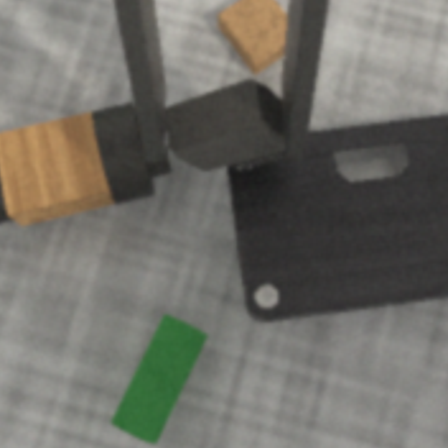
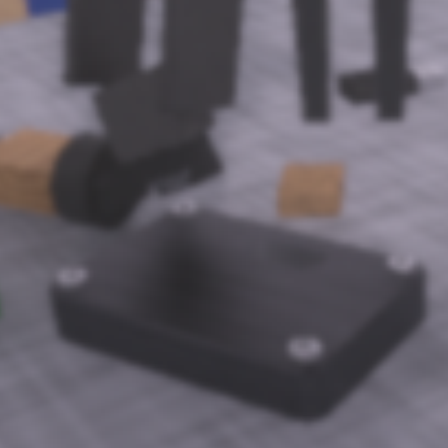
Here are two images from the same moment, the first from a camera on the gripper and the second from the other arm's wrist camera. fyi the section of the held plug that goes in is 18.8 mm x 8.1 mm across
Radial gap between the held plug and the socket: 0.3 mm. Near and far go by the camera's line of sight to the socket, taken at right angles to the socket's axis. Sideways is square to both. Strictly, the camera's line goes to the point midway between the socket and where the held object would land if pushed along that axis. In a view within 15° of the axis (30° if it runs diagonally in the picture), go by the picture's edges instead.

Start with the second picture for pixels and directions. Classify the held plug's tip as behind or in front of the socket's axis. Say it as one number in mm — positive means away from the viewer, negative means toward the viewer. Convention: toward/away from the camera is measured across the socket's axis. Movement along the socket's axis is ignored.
+22.9
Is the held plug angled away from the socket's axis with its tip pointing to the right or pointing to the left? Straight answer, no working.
right
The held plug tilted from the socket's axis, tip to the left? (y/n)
no
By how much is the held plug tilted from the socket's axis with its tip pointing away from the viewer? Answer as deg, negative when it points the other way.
-16
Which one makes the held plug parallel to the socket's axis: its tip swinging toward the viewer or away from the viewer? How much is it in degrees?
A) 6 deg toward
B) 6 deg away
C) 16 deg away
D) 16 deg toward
C
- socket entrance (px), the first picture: (372, 163)
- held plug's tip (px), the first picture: (260, 149)
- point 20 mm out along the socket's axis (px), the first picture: (388, 136)
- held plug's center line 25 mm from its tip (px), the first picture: (218, 120)
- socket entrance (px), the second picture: (285, 254)
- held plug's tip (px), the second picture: (188, 186)
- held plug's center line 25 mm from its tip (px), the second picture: (142, 89)
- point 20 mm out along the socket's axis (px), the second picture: (279, 173)
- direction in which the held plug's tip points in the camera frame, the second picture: [0.39, 0.89, 0.24]
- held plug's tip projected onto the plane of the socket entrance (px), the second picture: (192, 218)
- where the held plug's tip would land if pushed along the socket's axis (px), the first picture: (258, 160)
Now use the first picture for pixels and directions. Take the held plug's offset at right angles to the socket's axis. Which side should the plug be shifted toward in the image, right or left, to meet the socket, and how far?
Right, 29.2 mm
